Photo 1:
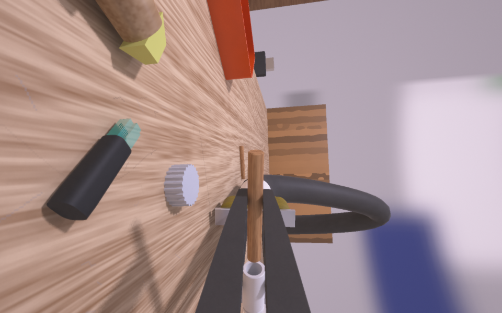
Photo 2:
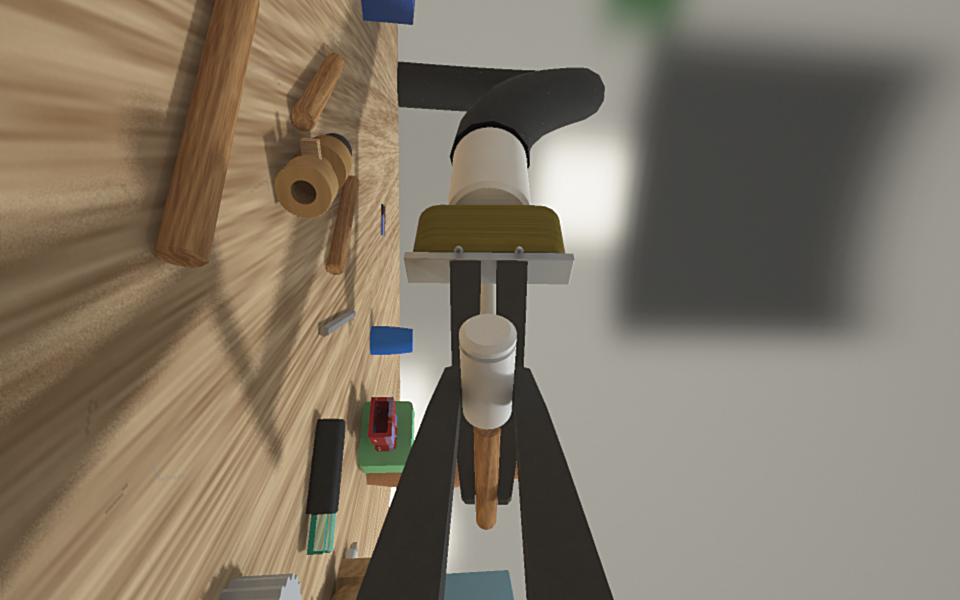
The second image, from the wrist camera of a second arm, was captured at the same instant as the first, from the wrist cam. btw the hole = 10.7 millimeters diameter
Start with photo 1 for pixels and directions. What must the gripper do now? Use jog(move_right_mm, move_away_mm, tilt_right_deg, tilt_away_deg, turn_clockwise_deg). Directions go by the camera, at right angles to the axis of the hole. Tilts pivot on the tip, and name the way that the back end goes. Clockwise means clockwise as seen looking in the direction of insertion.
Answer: jog(-0.1, 0.0, 0, 0, 0)
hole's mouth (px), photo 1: (253,268)
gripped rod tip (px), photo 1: (254,258)
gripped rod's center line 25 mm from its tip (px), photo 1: (254,224)
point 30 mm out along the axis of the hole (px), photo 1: (254,229)
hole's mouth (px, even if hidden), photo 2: (487,408)
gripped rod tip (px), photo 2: (487,424)
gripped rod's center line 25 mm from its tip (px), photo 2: (486,464)
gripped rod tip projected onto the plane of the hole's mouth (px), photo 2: (487,408)
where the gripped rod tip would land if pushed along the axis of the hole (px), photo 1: (254,268)
